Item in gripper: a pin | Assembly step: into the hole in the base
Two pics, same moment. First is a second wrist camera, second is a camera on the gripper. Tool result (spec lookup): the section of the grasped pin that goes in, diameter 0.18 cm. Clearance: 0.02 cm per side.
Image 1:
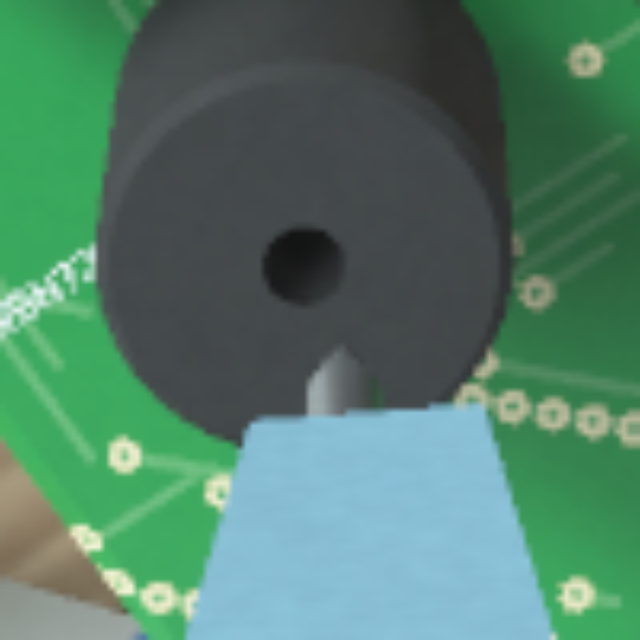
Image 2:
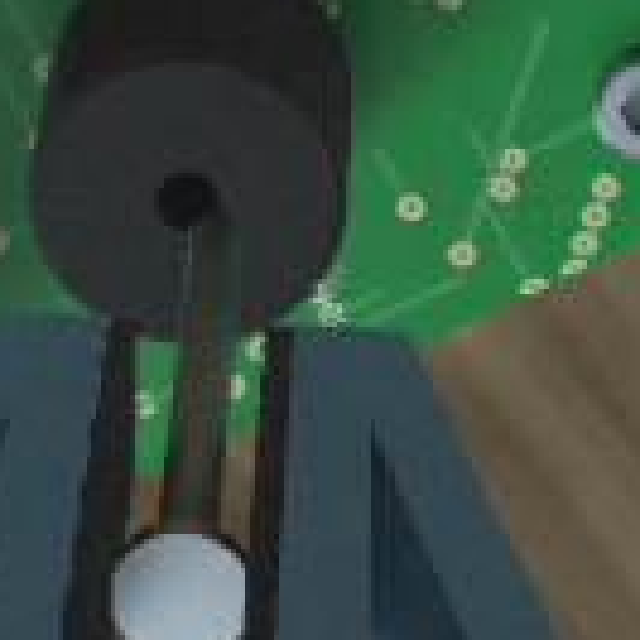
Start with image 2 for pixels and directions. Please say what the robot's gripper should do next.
Shift the pin 1.2 mm left and 1.1 mm to the far side. Then push it straight in.
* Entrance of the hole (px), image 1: (304, 266)
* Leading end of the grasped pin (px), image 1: (343, 349)
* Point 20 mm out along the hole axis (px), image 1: (294, 615)
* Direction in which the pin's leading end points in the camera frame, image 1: [-0.02, -0.19, 0.98]
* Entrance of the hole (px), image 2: (186, 202)
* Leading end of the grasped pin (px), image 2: (220, 208)
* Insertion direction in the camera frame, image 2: [0.03, -0.36, 0.93]
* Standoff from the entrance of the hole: 2.7 mm
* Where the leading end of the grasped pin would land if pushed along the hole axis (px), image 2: (223, 178)
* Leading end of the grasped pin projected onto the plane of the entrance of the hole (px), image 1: (343, 307)
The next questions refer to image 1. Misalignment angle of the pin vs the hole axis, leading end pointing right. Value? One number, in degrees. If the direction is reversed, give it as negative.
-1
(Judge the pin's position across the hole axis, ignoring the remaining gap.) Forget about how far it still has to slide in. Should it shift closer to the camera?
Yes
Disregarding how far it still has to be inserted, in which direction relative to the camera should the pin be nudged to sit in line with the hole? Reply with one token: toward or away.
toward
